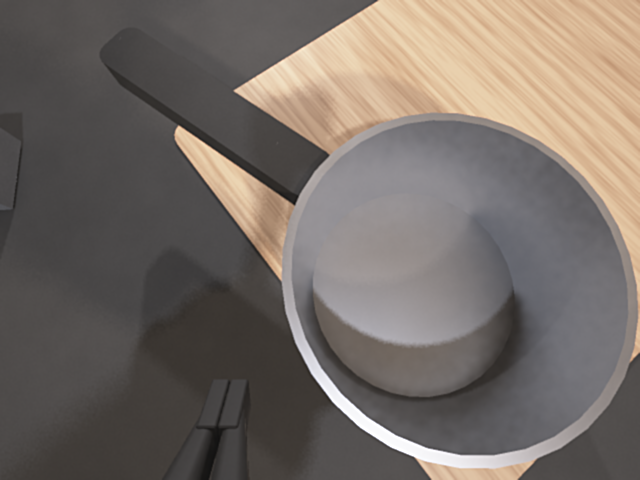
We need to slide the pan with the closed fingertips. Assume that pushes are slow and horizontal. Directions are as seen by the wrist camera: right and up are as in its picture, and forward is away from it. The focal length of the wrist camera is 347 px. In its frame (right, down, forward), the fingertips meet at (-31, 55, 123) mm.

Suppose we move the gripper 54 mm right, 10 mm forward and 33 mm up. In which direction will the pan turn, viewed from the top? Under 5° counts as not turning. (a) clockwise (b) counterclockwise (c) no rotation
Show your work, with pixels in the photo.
The push goes from (232, 393) to (379, 296).
In the photo, it goes mostly right.
The center of mass is at (412, 272). Projected to the push's height, it's at (429, 262).
The push's line passes through the center of mass.
Pushing right, through the center of mass, slides it with almost no turn.
Answer: c

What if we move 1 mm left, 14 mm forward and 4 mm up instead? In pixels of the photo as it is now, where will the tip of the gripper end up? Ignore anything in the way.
(237, 368)

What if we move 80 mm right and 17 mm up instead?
(456, 345)

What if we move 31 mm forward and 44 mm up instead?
(249, 263)

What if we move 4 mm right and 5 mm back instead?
(241, 399)
